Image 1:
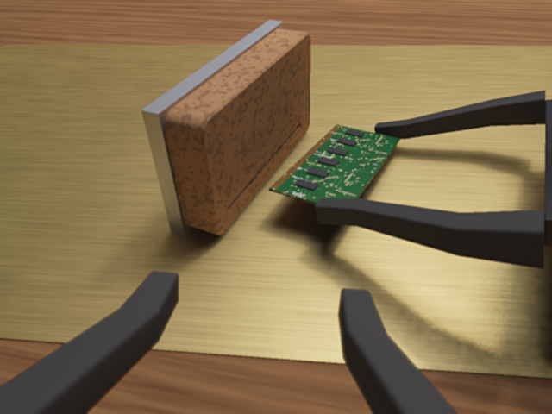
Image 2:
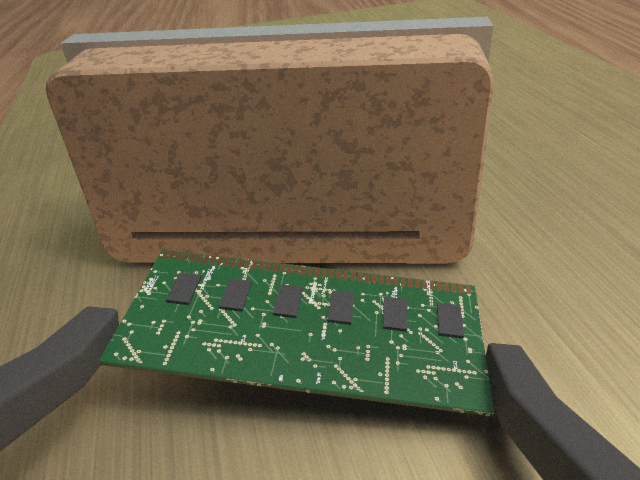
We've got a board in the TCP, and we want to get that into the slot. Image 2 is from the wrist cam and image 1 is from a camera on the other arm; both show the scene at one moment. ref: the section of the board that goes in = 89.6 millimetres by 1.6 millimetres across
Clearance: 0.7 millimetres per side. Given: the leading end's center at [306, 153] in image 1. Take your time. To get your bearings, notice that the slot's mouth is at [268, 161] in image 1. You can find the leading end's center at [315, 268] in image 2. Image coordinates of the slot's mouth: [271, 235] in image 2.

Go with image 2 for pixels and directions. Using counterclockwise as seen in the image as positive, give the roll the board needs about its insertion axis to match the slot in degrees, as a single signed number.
6.2
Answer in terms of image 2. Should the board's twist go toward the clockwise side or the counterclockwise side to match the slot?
counterclockwise
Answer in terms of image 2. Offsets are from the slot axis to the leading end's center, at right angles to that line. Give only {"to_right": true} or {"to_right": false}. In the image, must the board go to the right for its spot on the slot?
{"to_right": false}
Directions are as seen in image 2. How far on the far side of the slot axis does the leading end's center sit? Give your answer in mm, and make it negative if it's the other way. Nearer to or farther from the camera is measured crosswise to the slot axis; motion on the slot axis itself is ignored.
-4.0
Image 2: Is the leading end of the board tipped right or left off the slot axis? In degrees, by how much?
2.4° right
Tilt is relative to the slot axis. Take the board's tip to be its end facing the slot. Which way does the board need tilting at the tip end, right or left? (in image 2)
Left
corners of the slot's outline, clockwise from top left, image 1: [300, 122], [300, 126], [229, 210], [228, 205]
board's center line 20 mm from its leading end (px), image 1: [339, 161]
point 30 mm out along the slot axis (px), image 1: [318, 173]
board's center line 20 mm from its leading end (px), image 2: [305, 319]
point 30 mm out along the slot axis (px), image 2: [255, 301]
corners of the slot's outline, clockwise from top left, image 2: [133, 232], [416, 231], [416, 239], [135, 239]
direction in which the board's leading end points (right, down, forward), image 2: [0.12, -0.60, 0.79]
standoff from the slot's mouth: 16.6 mm
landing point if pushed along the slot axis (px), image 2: [320, 234]
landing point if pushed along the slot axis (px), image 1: [280, 147]
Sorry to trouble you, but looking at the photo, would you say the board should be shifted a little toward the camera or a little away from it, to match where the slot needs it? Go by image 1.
toward
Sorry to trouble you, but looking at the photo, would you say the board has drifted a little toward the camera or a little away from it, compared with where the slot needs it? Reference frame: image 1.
away
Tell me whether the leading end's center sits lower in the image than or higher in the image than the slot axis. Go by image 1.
higher
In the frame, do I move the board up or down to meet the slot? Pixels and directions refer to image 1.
down
